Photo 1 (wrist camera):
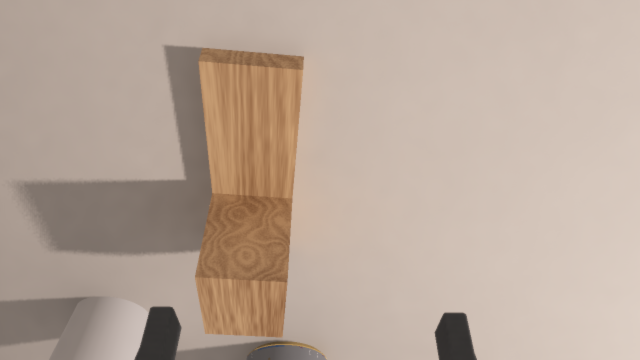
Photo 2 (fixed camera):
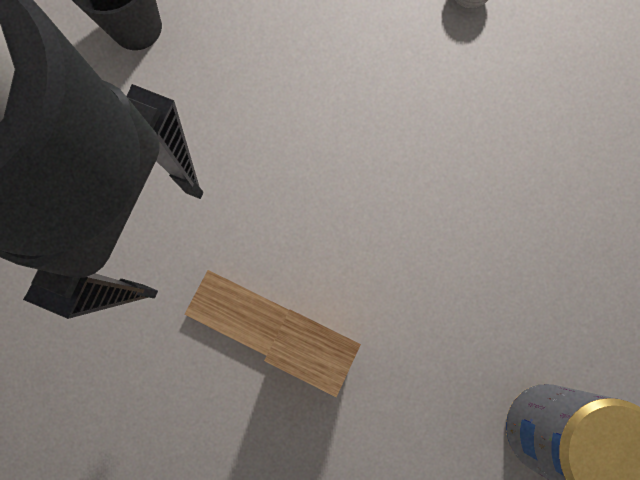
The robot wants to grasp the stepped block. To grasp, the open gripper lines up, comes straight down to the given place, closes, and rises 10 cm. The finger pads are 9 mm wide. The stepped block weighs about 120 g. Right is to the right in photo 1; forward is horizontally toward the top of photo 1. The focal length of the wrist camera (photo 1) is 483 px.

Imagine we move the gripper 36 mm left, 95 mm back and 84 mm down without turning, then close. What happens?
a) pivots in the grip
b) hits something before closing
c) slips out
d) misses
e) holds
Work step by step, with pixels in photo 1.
Open fingertips: [181, 250] and [310, 253]
Their height above the table: 40 mm
Way in: clear.
The fingers overlap it by 23 mm from their tips.
Width at the pads: 43 mm
Once gripped, the pads press on it head-on.
Weight: about 120 g
Center of mass: [249, 238], 7 mm horizontally from the middle of where it's gripped
The pads can hold that.
Answer: e
